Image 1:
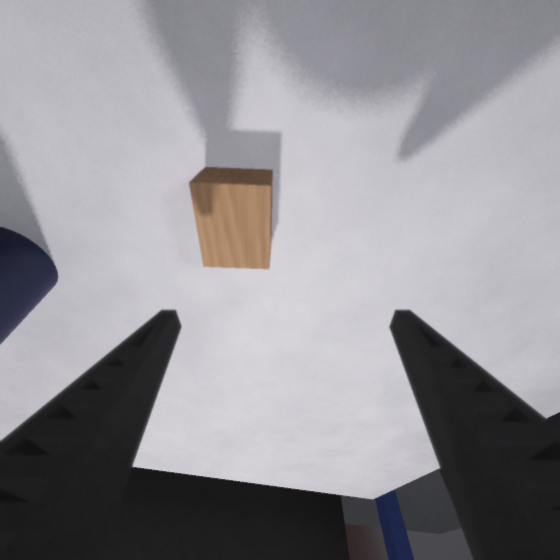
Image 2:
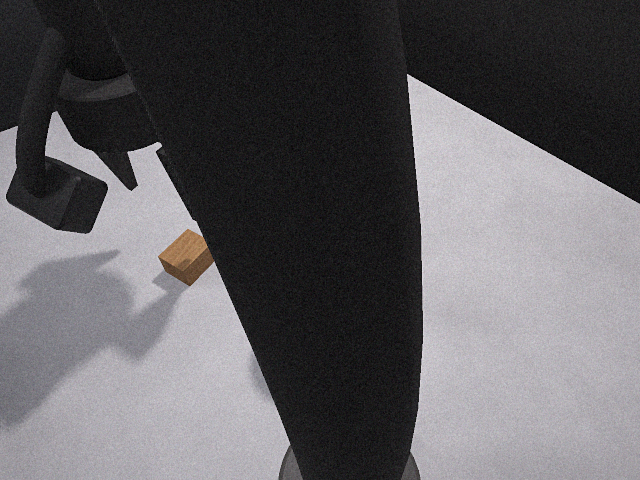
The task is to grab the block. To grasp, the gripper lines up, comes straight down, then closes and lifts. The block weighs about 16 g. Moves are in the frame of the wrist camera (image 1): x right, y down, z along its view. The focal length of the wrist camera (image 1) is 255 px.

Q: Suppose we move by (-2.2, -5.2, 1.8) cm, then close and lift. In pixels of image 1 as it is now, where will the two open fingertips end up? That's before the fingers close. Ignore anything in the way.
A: (142, 178) and (315, 177)

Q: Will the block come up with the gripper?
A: Yes.

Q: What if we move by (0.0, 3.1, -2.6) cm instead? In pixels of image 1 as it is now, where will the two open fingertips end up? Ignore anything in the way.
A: (131, 480) and (446, 484)
